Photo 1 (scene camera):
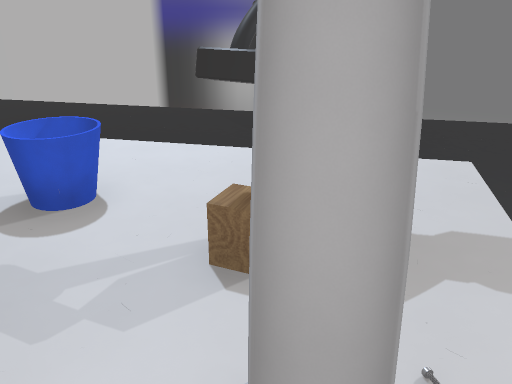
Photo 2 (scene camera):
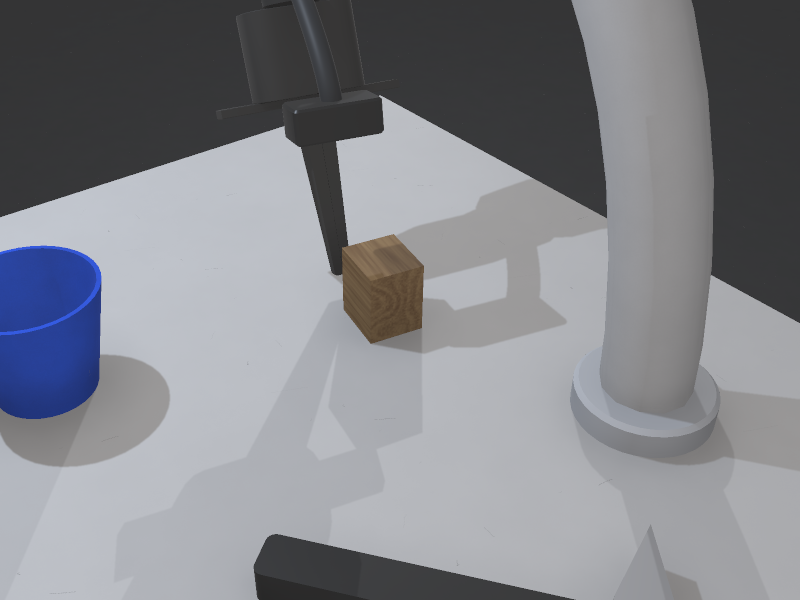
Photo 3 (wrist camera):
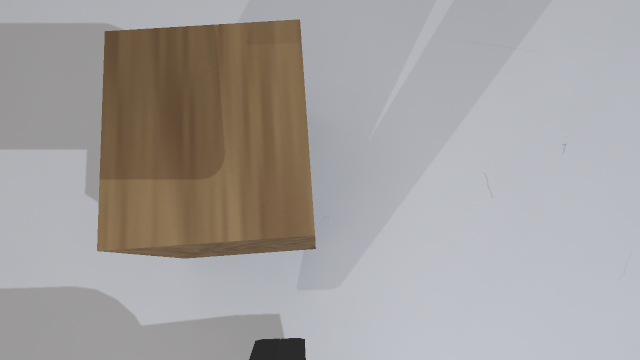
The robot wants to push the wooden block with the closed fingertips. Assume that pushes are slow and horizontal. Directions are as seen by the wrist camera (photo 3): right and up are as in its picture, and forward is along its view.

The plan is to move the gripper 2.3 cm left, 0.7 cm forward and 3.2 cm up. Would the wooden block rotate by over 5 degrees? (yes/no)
yes
